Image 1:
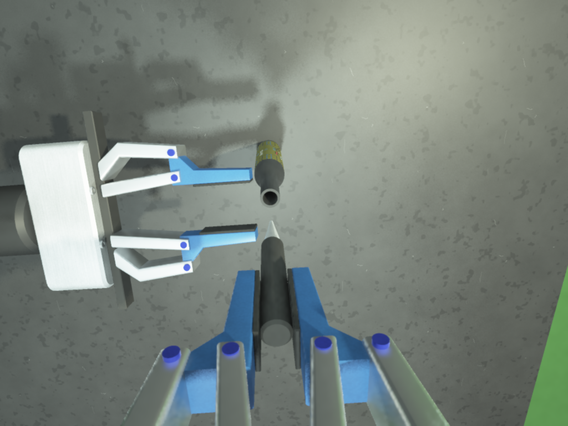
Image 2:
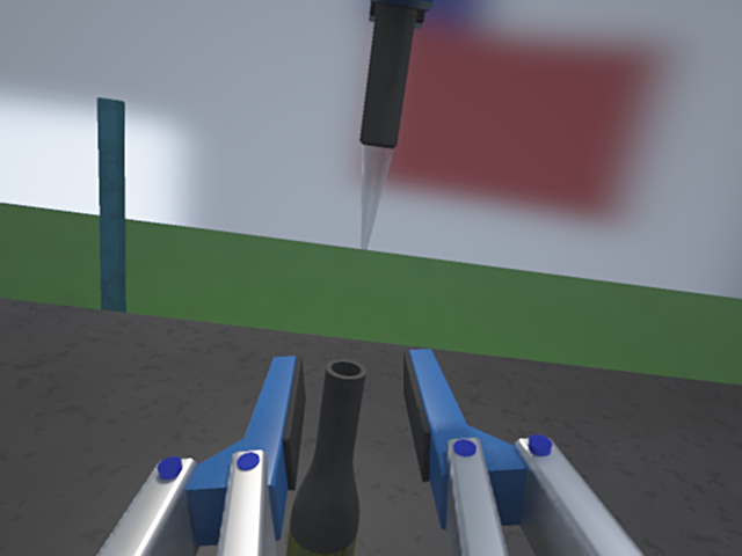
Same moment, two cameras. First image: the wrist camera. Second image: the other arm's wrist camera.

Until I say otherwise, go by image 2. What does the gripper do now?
It's lined up and straight, so slide it straight in.
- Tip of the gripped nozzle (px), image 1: (271, 221)
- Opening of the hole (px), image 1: (270, 198)
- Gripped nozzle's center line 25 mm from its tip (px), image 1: (272, 241)
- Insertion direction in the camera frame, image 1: [-0.05, -0.36, 0.93]
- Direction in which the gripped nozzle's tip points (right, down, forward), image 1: [-0.05, -0.36, 0.93]
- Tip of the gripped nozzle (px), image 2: (363, 250)
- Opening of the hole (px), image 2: (346, 368)
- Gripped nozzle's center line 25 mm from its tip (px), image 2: (375, 162)
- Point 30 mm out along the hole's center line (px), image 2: (359, 278)
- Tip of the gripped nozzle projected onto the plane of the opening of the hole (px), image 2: (346, 368)
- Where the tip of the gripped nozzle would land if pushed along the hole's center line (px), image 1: (270, 198)
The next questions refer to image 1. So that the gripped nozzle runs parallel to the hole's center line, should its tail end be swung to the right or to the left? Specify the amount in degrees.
0 degrees
